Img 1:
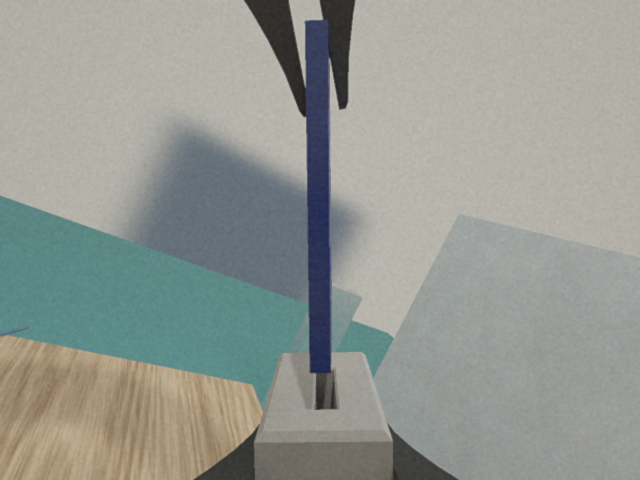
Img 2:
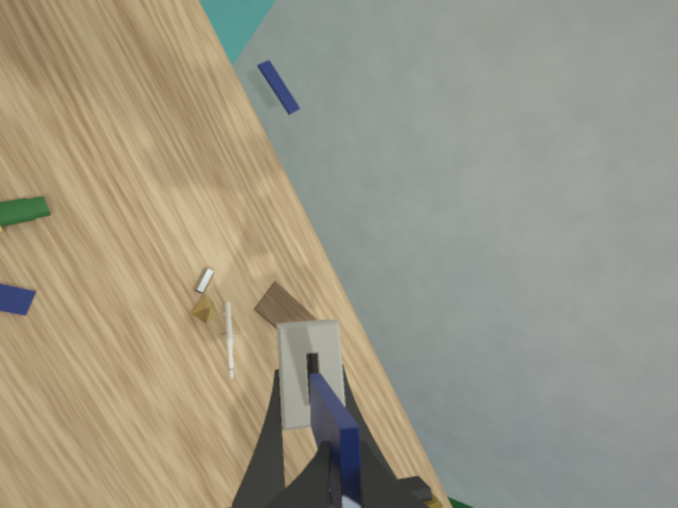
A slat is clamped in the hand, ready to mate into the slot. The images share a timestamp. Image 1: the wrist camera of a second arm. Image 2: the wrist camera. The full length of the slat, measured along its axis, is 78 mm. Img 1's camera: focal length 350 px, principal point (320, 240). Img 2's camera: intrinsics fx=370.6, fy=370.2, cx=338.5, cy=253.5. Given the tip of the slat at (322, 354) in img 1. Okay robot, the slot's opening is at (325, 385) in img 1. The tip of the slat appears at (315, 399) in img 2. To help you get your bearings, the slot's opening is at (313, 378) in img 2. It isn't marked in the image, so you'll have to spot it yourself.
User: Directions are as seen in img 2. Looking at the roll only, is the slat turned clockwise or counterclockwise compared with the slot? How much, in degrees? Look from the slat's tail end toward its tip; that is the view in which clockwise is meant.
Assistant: 3° clockwise
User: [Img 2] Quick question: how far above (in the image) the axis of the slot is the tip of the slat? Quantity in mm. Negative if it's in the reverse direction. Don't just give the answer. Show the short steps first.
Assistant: Tip at (315, 399), slot at (313, 378)
Gap along the axis ≈ 11.9 mm
Pushed straight in, it lands at (312, 393)
Its miss has a component of 15.3 px down in the image
Scale that way ≈ 2.2 px/mm
Offset = 15.3 / 2.2 = 7.0 mm
Answer: -7.0
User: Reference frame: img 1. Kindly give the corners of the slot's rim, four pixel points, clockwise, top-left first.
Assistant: (315, 368), (333, 368), (337, 408), (314, 408)
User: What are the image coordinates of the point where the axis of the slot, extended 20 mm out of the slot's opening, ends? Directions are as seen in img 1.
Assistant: (324, 316)
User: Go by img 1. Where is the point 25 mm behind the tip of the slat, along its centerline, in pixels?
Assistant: (321, 258)
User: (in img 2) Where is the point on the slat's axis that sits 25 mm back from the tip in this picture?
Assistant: (322, 415)
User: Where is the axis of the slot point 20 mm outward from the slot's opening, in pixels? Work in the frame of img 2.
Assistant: (318, 386)
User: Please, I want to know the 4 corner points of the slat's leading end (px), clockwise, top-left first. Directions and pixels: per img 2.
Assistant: (309, 373), (320, 373), (321, 425), (310, 426)
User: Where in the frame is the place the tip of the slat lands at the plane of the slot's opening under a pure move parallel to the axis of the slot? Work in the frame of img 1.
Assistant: (322, 398)
